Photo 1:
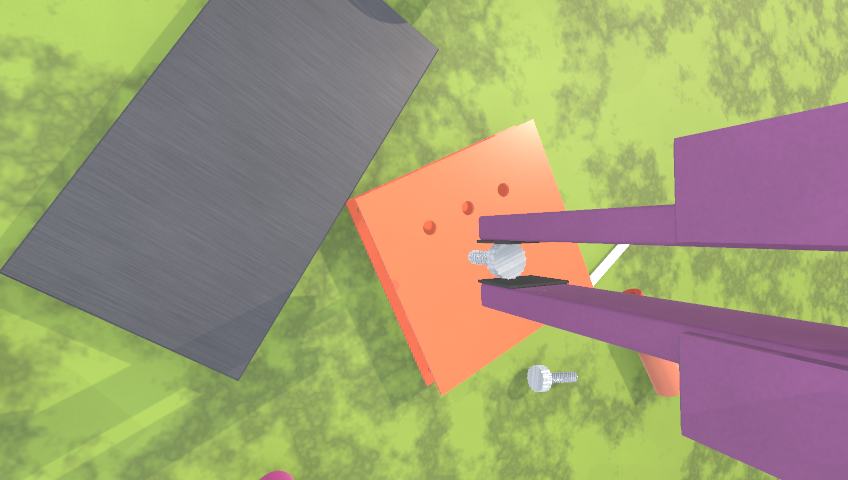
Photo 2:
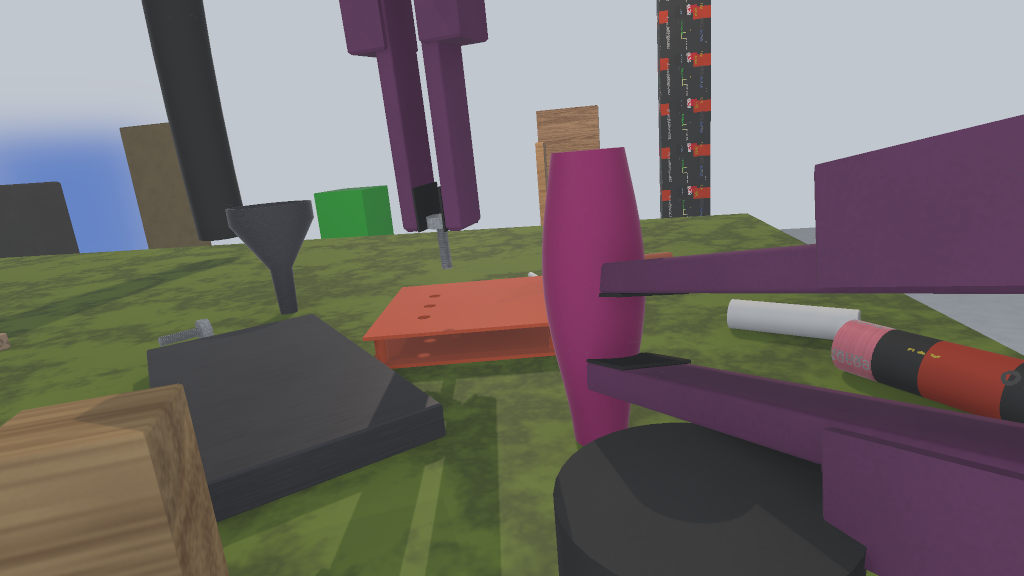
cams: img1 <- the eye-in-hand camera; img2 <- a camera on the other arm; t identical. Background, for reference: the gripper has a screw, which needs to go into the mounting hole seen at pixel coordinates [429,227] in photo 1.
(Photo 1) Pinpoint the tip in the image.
[473, 257]
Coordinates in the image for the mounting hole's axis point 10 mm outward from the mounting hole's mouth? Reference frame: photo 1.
[441, 227]
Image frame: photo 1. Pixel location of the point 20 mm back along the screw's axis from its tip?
[504, 259]
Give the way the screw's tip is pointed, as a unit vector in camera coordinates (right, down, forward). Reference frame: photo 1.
[-0.37, 0.00, 0.93]
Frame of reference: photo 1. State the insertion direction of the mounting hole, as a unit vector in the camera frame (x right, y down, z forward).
[-0.42, 0.01, 0.91]
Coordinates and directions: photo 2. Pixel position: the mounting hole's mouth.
[424, 317]
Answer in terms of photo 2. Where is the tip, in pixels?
[447, 267]
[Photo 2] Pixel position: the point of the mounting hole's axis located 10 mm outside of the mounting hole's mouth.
[421, 296]
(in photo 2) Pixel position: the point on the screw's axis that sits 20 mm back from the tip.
[441, 223]
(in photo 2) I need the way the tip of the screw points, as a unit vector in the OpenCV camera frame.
[0.10, 0.95, 0.29]
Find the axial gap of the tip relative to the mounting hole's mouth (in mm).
22 mm
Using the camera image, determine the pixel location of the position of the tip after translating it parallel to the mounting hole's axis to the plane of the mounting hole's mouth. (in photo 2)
[452, 313]
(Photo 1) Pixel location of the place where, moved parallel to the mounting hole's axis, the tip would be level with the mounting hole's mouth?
[445, 254]
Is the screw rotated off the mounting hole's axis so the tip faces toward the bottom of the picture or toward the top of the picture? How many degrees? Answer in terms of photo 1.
0°
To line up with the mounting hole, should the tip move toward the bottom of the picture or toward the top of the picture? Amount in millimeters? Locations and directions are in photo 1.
Up, 11 mm
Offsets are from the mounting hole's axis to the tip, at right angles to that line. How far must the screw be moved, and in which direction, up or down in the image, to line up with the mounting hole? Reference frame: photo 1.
11 mm up
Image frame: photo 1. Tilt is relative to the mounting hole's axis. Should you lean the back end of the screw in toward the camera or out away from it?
away
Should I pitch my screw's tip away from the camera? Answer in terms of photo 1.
No.
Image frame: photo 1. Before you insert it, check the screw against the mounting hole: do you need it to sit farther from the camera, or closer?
Closer
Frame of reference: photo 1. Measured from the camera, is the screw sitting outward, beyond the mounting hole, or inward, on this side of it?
Outward
